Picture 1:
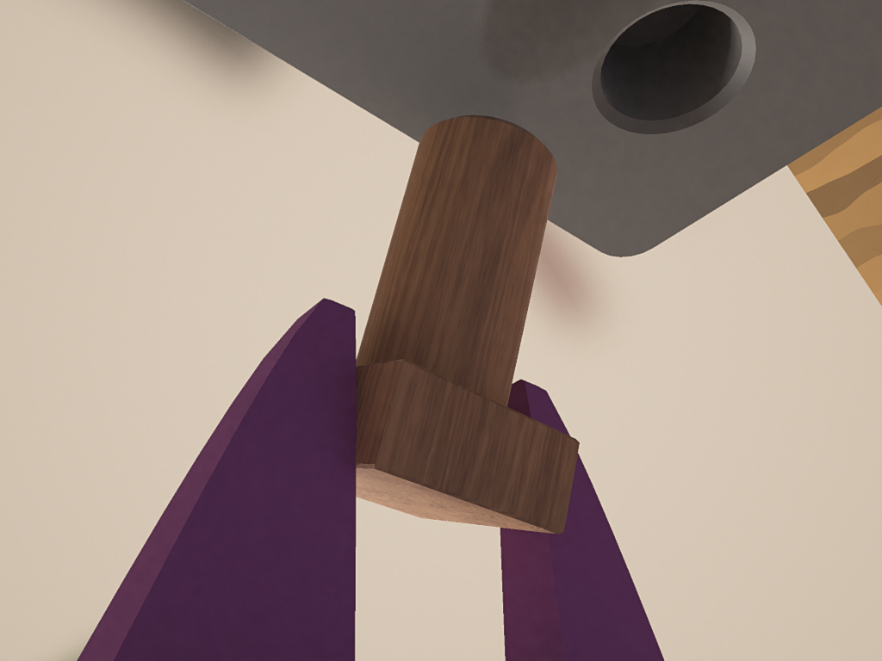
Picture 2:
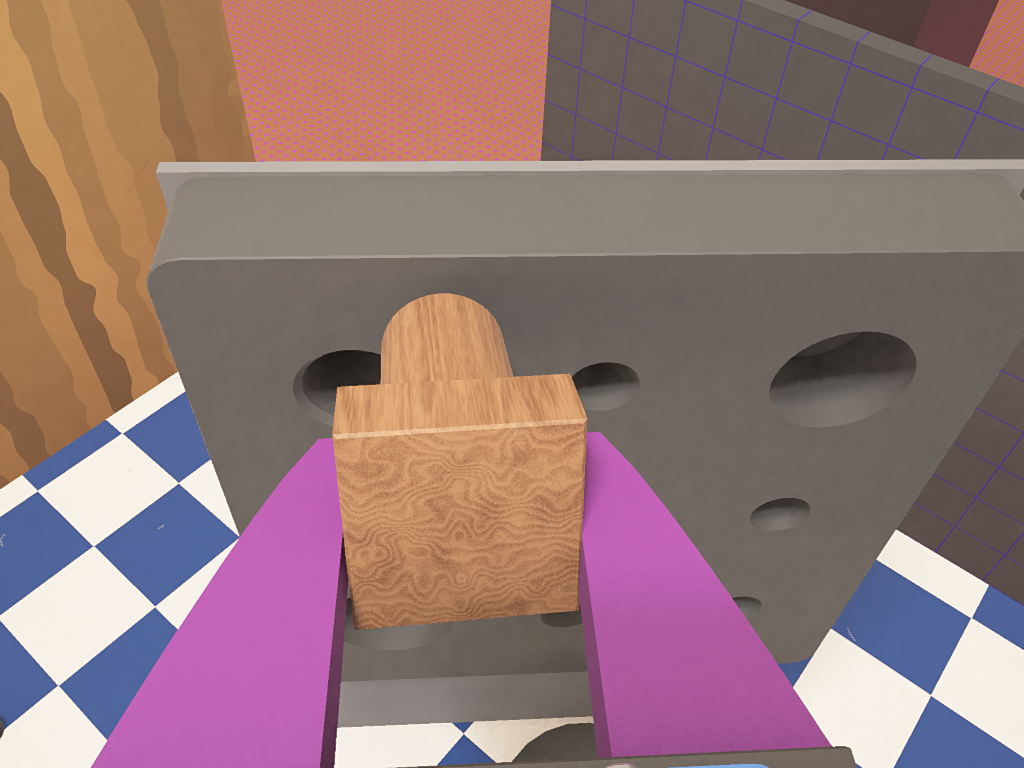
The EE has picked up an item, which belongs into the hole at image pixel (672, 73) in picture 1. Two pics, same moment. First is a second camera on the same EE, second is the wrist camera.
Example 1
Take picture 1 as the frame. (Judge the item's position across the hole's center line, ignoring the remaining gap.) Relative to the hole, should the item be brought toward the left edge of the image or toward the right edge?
It should be brought toward the right edge.

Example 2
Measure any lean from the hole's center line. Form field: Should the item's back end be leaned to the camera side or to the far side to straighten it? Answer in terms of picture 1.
The back end should be leaned 8° to the camera side.

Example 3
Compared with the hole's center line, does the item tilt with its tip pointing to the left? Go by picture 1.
No

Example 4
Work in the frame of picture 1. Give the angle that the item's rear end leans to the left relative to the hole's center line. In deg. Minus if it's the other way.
20
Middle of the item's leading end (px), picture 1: (489, 152)
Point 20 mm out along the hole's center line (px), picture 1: (696, 147)
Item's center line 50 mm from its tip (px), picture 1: (425, 405)
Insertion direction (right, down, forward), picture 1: [-0.05, -0.83, 0.55]
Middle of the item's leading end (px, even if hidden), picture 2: (442, 346)
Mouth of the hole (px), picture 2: (355, 392)
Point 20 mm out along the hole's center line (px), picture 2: (350, 457)
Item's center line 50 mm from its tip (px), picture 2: (458, 474)
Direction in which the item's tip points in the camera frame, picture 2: [-0.13, -0.46, 0.88]
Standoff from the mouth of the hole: 12.2 mm
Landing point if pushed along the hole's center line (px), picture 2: (442, 307)
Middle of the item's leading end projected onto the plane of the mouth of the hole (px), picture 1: (484, 108)

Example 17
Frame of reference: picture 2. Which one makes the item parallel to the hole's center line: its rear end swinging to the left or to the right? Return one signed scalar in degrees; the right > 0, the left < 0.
-2

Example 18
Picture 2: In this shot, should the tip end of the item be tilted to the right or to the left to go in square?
It should be tilted to the right.
